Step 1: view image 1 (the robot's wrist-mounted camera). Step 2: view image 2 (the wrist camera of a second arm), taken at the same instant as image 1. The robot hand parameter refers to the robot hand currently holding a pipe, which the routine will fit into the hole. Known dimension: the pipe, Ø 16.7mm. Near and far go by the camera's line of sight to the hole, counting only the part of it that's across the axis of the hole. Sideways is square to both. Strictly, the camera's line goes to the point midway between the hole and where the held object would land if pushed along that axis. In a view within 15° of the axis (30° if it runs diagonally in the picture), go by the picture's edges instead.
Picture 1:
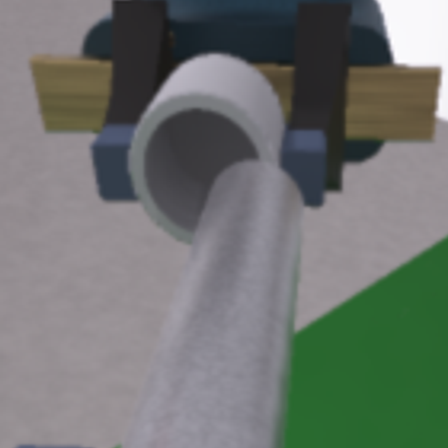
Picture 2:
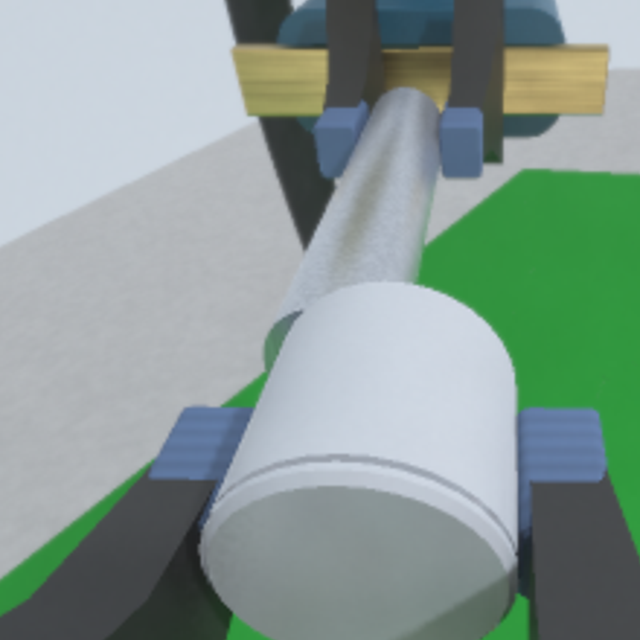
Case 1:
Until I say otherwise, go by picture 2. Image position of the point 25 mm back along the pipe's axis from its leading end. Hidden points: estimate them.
(362, 272)

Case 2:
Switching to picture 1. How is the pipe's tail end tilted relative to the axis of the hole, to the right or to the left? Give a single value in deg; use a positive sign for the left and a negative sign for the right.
0.0

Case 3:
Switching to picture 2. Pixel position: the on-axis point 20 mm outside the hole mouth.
(416, 298)

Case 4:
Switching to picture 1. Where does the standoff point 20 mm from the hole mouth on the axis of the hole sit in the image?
(186, 219)

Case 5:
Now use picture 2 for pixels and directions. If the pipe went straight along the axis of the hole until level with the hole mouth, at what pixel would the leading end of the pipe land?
(318, 408)

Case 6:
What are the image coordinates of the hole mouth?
(399, 387)

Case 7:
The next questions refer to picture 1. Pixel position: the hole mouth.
(203, 175)

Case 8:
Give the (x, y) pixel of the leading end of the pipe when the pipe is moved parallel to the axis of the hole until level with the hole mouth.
(259, 195)

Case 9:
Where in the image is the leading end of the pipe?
(256, 212)

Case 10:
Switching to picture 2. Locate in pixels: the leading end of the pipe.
(331, 368)

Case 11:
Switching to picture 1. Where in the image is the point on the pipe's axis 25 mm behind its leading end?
(242, 276)
